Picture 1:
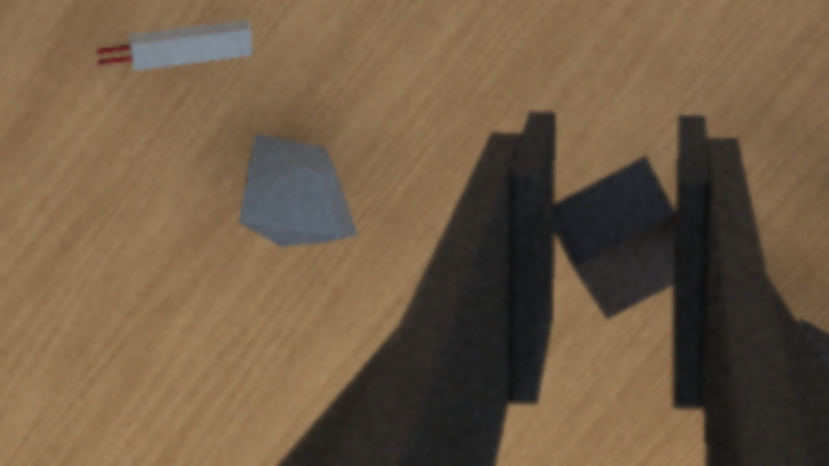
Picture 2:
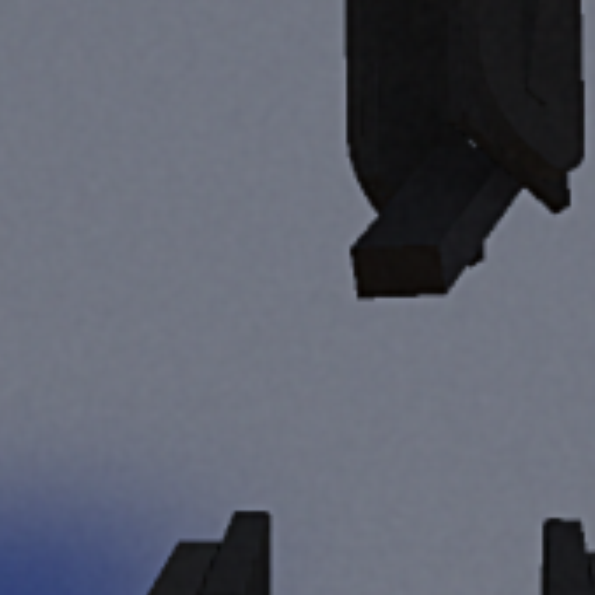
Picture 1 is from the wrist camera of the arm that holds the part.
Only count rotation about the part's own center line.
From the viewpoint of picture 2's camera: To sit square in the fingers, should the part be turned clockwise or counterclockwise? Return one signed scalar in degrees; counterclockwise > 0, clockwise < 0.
+29

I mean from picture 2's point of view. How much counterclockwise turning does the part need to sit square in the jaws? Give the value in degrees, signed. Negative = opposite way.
+29

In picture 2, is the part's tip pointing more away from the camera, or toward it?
Toward

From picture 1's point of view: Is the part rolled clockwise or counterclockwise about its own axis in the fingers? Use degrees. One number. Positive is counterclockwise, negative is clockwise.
+29

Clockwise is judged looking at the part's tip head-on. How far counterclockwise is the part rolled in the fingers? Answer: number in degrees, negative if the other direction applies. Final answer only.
-29
